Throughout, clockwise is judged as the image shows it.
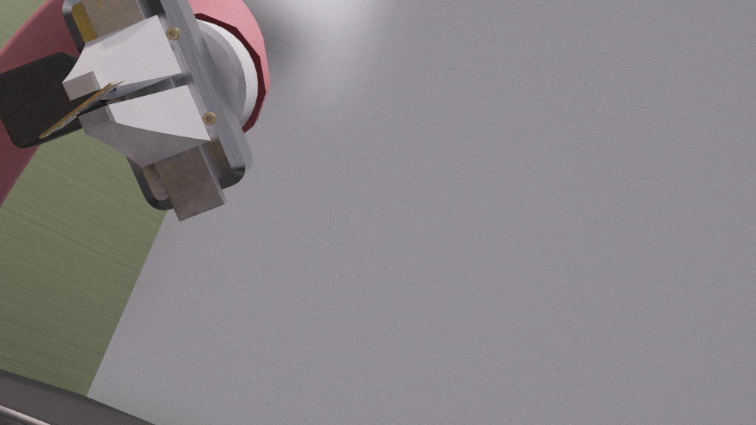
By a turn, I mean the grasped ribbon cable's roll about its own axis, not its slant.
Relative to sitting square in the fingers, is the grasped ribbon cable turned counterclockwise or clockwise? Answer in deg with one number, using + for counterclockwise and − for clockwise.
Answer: 15.6
